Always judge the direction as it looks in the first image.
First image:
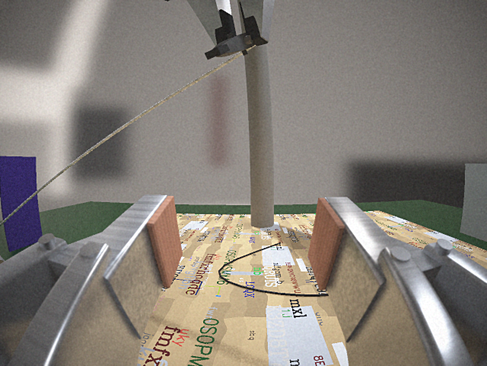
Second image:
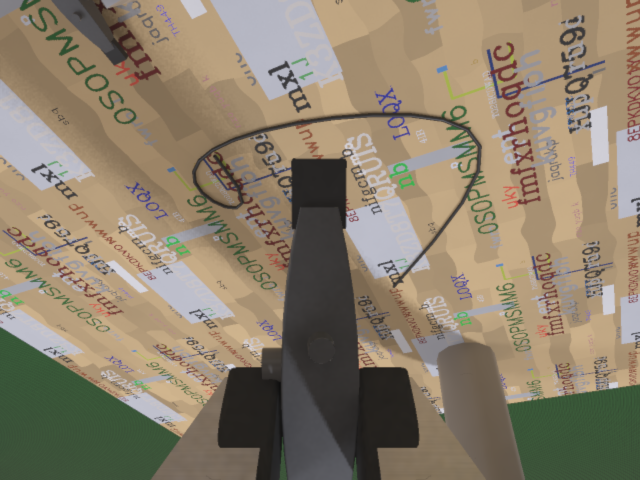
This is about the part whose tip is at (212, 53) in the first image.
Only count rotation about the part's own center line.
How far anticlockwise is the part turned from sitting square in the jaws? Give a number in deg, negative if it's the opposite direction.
4
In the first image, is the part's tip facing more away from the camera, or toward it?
Toward
